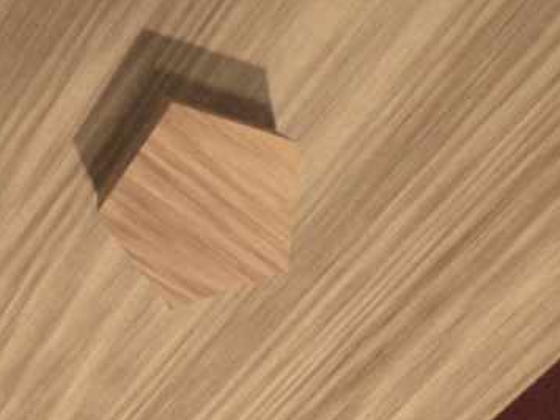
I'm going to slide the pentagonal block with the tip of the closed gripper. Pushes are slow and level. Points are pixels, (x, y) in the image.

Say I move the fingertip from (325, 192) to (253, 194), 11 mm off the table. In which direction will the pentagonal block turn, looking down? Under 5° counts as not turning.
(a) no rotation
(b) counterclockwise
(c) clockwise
a
